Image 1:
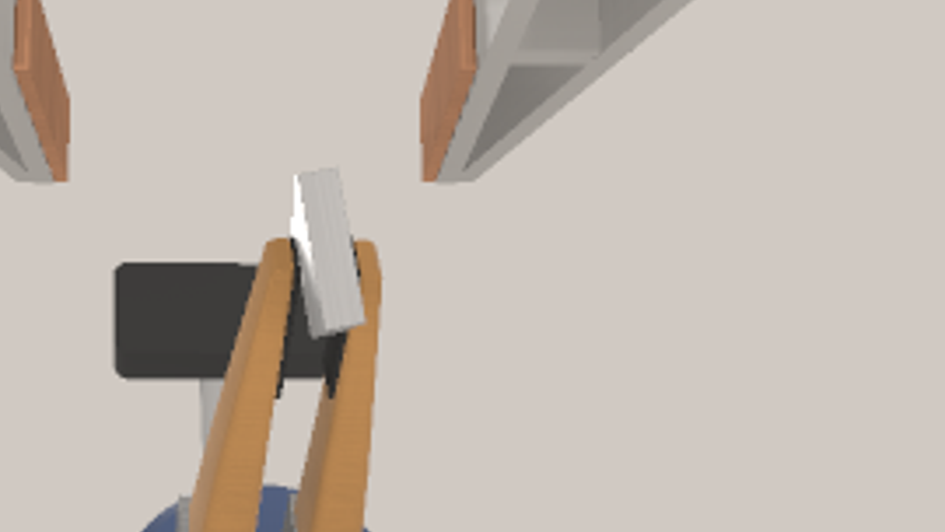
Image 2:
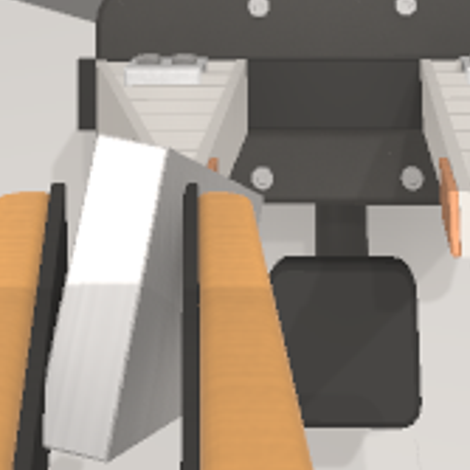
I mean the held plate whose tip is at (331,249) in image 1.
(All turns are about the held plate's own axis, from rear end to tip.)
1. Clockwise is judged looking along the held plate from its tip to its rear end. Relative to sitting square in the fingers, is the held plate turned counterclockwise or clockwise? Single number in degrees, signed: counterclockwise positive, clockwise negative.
11
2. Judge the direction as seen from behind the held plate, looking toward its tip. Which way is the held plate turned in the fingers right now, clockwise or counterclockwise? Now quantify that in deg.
clockwise, 11°
